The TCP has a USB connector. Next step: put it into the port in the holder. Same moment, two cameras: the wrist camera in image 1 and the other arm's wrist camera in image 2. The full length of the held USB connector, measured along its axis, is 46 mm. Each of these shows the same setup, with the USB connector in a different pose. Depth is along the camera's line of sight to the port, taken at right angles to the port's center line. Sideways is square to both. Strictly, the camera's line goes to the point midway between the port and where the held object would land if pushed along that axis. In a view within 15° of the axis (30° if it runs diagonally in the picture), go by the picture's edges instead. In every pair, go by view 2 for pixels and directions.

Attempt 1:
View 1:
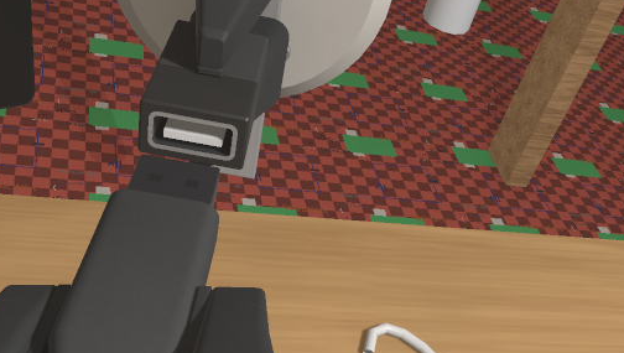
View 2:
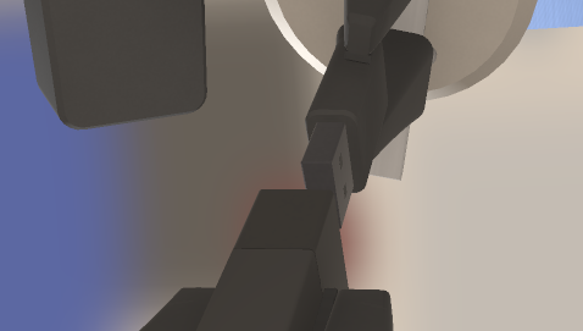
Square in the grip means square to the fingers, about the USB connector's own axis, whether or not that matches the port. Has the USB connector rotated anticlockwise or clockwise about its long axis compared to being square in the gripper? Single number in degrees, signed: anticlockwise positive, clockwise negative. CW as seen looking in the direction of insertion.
-12
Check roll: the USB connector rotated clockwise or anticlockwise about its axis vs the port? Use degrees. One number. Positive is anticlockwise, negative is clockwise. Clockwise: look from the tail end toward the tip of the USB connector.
0
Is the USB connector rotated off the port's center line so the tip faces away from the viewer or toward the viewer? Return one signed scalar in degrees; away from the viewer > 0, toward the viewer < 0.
0
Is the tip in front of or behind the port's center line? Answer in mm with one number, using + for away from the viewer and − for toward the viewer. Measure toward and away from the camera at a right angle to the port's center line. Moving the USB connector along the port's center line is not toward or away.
-0.1
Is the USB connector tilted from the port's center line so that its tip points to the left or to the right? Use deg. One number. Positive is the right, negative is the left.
0
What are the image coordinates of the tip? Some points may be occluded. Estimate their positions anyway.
[321, 197]
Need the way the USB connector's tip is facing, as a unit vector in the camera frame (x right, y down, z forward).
[-0.04, 0.62, -0.78]
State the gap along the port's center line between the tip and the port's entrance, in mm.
10.8 mm

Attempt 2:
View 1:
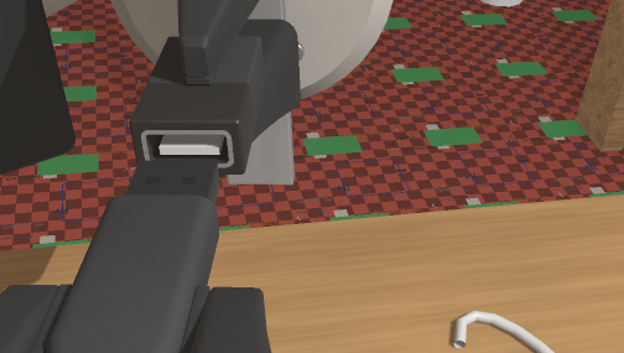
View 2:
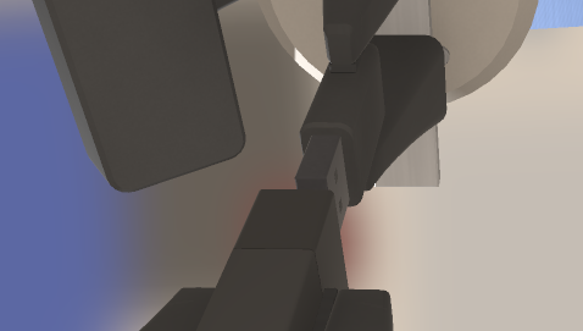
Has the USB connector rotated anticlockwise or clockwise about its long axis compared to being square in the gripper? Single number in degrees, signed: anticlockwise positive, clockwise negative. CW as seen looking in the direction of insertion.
0
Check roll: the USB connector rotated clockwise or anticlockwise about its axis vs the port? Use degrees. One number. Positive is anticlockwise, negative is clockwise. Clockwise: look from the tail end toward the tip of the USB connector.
0
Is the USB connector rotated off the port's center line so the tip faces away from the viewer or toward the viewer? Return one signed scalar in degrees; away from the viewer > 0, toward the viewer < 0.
0
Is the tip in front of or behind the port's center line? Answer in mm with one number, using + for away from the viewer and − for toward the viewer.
0.0
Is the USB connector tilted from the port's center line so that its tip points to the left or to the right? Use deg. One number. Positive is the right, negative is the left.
0
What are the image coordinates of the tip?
[315, 212]
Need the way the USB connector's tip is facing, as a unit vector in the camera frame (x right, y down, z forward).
[-0.04, 0.62, -0.78]
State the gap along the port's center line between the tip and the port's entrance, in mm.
6.9 mm

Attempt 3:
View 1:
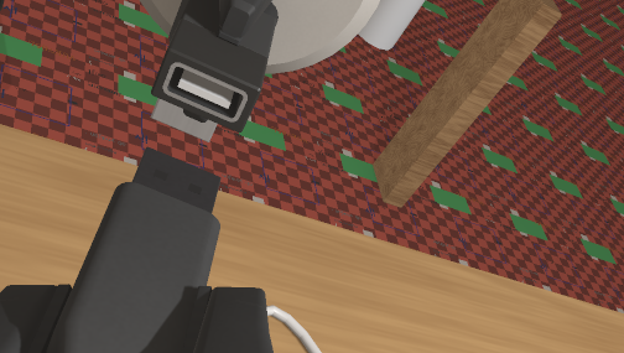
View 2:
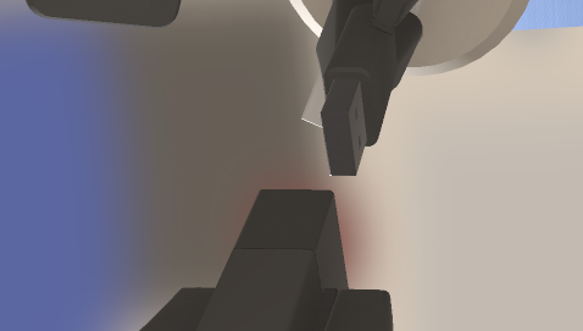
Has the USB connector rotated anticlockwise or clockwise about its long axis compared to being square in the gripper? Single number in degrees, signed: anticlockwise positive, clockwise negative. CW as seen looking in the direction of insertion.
-27
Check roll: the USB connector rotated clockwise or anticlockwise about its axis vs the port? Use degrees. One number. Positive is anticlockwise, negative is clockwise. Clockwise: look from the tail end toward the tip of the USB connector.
0
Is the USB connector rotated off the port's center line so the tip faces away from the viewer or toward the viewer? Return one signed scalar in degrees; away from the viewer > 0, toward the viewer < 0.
0
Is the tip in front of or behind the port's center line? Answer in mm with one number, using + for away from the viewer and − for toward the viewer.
0.1
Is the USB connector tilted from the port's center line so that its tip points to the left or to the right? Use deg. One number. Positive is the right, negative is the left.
0
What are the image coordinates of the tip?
[338, 145]
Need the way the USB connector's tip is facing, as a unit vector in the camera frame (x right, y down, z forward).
[-0.04, 0.62, -0.78]
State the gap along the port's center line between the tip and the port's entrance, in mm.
26.0 mm

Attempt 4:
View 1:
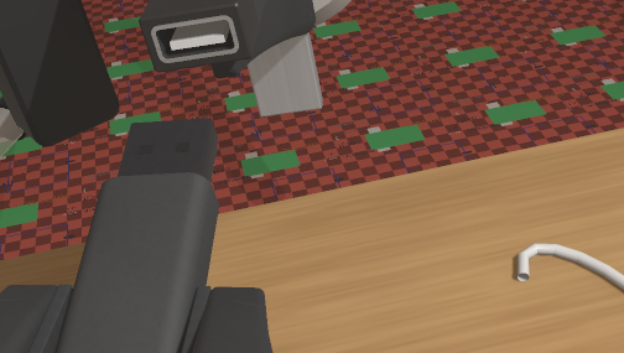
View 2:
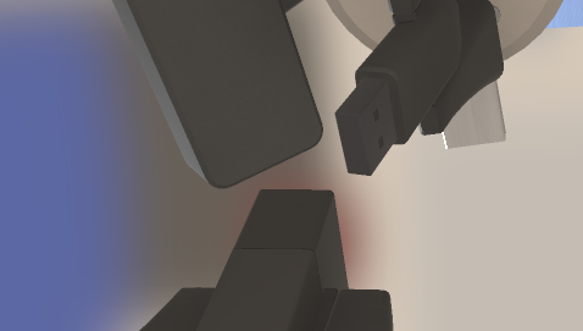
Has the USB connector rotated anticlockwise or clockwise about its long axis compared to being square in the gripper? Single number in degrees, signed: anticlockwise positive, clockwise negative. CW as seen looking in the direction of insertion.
6
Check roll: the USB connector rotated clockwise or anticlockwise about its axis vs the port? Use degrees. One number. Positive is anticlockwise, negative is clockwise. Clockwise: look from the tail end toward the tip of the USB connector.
-3
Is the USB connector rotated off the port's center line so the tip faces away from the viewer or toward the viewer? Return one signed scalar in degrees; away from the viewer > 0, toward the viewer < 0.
9
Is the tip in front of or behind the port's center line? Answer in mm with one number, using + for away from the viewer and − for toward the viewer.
0.6
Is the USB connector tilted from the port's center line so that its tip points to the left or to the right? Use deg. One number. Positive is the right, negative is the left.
-13
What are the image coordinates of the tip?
[352, 145]
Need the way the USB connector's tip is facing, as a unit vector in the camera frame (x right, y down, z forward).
[-0.30, 0.64, -0.71]
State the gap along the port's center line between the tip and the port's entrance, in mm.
28.0 mm

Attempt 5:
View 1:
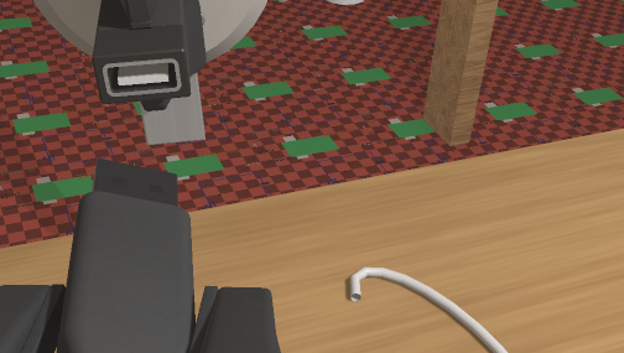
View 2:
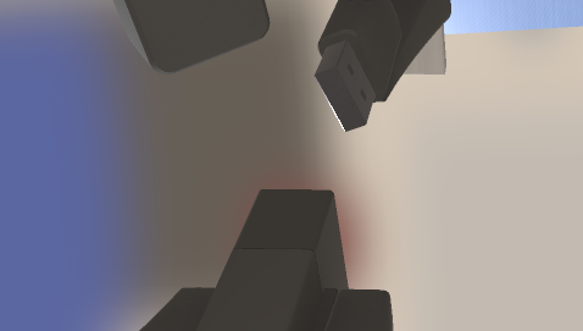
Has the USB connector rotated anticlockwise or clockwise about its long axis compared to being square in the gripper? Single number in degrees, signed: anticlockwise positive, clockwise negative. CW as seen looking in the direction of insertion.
-20
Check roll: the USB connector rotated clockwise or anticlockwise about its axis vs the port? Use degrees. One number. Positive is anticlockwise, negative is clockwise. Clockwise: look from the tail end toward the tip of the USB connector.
-20
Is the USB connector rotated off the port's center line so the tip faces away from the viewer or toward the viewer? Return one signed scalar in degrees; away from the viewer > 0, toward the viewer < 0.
0
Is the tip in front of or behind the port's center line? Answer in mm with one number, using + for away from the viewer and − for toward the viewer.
1.0
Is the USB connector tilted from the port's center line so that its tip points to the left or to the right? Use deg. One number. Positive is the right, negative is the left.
0
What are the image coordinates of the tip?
[340, 100]
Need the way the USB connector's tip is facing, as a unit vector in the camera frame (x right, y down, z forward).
[-0.04, 0.62, -0.78]
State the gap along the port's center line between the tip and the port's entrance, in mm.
41.3 mm
